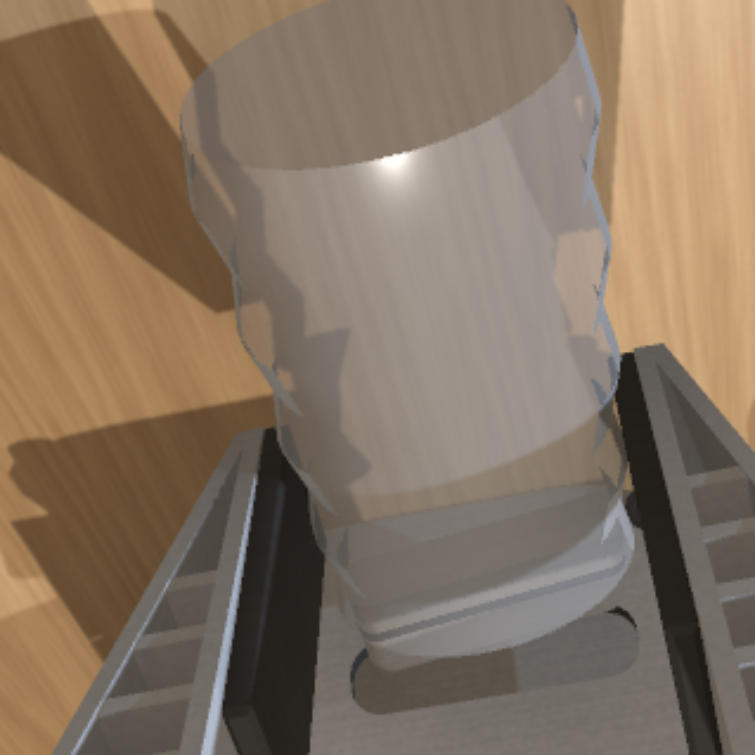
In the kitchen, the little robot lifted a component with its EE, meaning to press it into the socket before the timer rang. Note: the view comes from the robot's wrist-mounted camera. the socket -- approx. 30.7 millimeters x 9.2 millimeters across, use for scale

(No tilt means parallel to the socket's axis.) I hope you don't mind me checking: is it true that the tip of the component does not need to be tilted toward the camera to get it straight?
No

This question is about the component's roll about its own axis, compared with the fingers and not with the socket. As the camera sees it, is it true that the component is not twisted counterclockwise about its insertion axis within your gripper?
No

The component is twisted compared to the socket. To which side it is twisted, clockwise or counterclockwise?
Counterclockwise

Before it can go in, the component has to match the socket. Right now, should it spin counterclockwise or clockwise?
clockwise

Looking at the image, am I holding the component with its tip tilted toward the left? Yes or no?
Yes

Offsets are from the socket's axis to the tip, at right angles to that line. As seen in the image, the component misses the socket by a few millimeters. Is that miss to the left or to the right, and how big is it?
To the right, 1.6 mm
